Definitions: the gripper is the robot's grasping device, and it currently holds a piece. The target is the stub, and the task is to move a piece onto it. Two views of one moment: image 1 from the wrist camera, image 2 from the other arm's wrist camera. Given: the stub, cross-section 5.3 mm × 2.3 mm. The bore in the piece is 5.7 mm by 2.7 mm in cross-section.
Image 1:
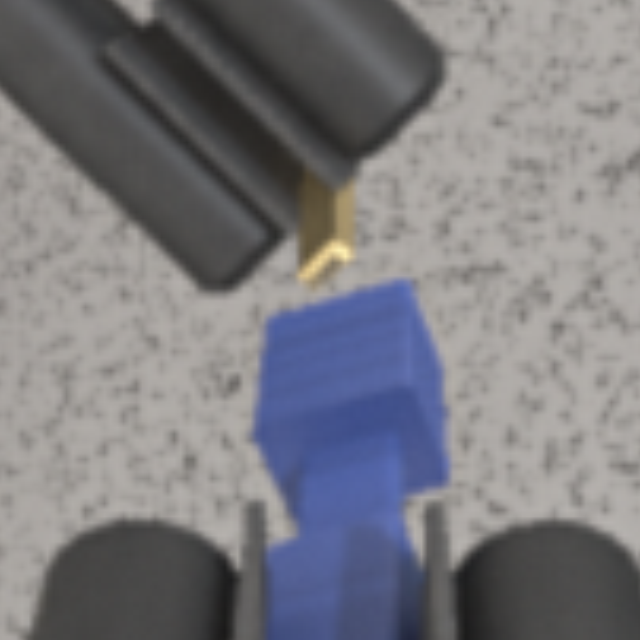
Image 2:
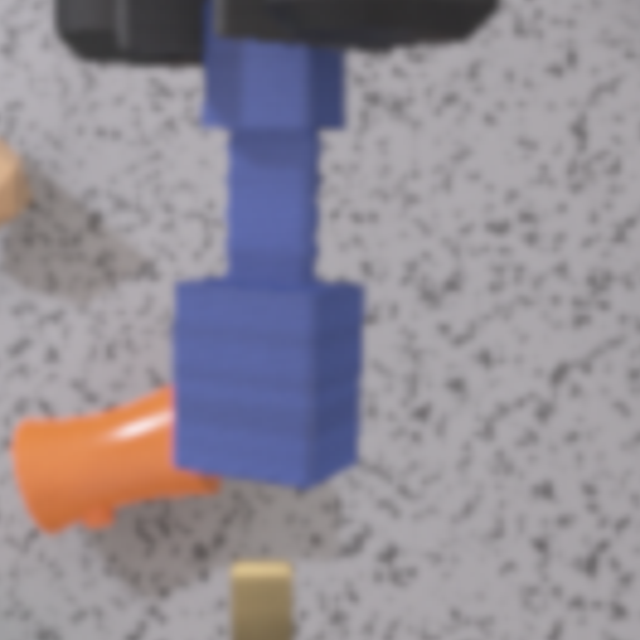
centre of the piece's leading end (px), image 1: (354, 342)
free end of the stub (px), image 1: (324, 270)
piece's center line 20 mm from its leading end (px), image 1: (350, 490)
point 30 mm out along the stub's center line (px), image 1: (317, 477)
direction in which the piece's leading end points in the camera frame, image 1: [0.00, -0.45, 0.89]
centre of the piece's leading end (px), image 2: (266, 467)
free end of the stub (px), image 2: (262, 562)
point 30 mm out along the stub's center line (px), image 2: (262, 202)
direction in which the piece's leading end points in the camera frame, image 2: [-0.02, 0.98, 0.20]
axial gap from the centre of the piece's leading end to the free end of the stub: 7.3 mm
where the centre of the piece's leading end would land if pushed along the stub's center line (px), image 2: (266, 547)
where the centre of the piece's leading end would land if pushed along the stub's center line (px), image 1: (354, 299)
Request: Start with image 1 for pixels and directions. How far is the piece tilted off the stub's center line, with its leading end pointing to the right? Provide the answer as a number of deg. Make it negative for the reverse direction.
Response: +0.9
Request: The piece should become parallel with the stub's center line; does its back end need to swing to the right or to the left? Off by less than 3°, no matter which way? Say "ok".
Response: ok
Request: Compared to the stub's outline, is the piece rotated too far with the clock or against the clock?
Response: with
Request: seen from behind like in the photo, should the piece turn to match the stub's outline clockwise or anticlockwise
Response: anticlockwise
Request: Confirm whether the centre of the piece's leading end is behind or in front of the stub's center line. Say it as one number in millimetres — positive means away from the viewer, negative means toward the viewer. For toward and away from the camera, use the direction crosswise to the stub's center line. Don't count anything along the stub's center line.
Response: +3.0
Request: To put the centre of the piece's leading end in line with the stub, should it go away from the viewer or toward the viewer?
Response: toward
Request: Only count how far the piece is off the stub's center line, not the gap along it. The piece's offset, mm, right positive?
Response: 2.8 mm
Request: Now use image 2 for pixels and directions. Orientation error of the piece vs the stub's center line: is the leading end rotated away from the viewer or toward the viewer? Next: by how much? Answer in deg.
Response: away, 0.1°
